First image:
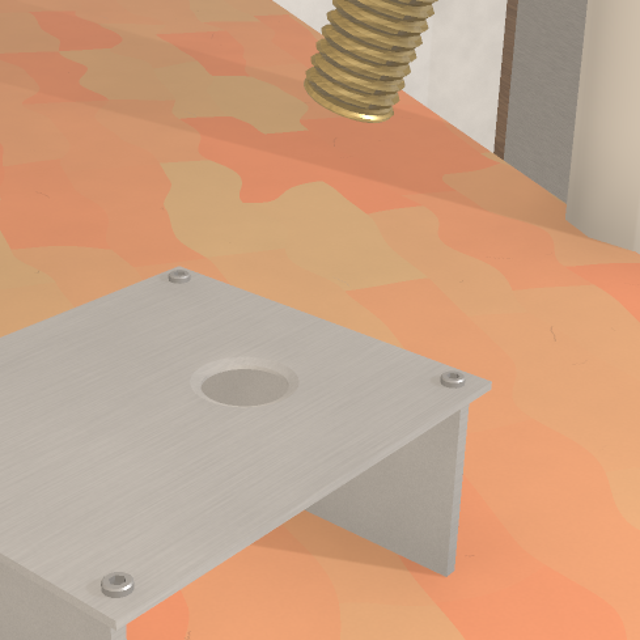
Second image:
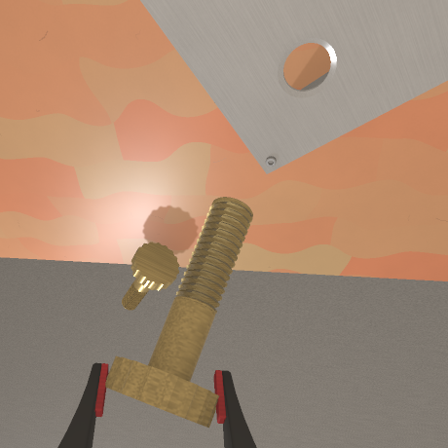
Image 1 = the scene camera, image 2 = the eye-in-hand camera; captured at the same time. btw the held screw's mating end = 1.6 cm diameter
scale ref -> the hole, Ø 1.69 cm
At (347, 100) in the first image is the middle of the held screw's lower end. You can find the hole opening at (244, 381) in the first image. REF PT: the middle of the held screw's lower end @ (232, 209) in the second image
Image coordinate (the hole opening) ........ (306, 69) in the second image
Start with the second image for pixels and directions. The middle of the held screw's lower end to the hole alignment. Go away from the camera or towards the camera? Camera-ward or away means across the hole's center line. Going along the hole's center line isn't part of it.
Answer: Towards

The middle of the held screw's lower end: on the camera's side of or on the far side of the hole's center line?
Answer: Far side

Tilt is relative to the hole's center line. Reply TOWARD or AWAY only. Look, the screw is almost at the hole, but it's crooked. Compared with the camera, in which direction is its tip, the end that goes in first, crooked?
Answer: TOWARD

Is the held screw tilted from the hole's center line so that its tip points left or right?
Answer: Right

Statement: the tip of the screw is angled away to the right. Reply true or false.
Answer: true
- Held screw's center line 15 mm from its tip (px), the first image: (379, 16)
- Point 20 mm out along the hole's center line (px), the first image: (245, 285)
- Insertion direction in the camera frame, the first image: [-0.04, 0.89, 0.44]
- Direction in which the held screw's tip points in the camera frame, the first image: [-0.34, 0.79, 0.50]
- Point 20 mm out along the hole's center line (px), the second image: (300, 103)
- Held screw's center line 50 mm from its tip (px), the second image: (182, 337)
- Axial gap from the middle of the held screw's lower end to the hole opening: 59.3 mm
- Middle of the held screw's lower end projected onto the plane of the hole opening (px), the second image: (257, 104)
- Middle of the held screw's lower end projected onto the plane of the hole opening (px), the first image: (335, 417)
